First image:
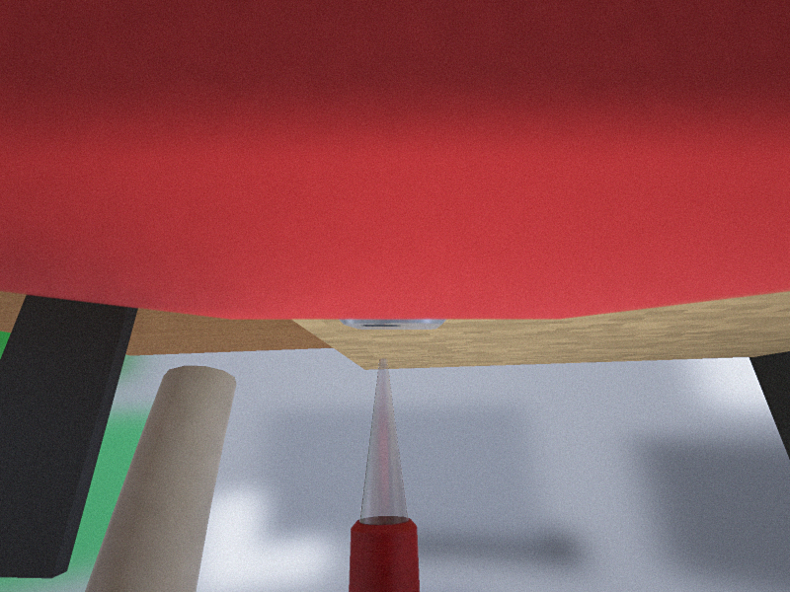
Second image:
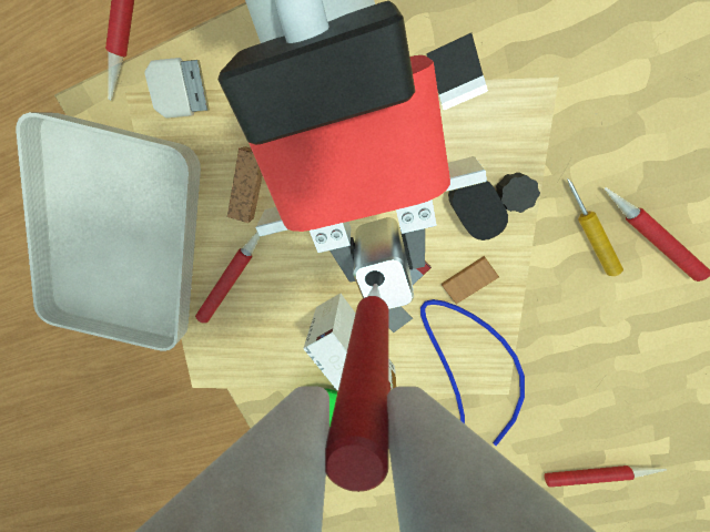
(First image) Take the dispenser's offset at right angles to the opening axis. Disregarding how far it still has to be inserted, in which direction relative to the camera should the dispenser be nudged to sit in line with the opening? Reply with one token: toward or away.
away
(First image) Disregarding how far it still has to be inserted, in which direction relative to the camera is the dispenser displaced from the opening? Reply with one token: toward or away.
toward
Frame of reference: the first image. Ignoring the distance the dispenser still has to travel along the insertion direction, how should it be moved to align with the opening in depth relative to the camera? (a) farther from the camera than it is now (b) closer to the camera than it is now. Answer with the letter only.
a
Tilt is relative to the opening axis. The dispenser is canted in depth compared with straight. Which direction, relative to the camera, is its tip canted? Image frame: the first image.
Away from the camera
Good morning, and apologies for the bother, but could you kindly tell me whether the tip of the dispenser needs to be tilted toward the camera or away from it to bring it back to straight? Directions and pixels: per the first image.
Toward
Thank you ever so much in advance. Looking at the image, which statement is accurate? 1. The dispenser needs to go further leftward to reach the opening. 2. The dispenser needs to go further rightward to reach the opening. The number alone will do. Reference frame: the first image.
1
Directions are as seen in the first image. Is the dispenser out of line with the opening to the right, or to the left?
right
